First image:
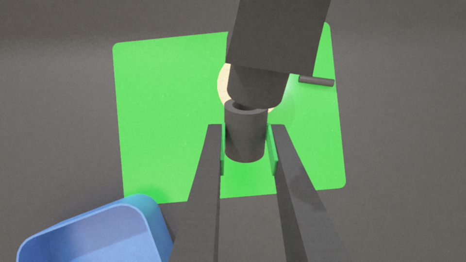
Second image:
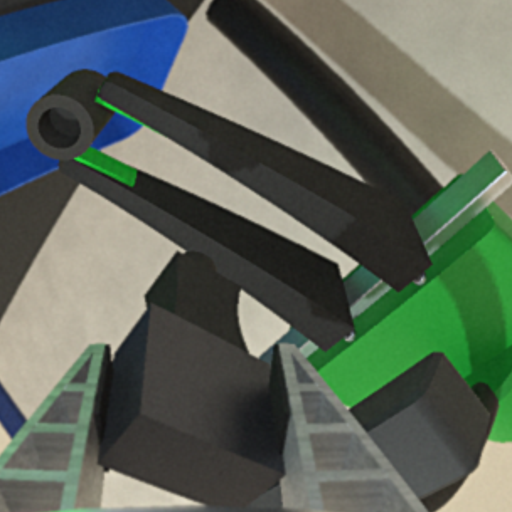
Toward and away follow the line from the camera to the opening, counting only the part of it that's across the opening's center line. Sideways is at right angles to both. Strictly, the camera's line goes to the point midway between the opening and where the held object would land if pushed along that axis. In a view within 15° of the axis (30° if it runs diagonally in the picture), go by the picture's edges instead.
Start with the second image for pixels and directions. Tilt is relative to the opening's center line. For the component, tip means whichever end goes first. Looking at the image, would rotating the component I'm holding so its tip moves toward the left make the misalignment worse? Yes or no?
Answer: Yes
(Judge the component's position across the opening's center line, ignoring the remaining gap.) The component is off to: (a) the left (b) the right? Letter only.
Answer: b
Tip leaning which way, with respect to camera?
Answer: Away from the camera.
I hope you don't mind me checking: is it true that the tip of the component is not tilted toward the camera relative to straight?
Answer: Yes
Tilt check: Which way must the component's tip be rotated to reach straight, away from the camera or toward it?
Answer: The tip must be rotated 8° toward the camera.
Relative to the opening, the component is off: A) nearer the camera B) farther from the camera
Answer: B
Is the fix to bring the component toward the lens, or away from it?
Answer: Toward the lens, 5.9 mm.
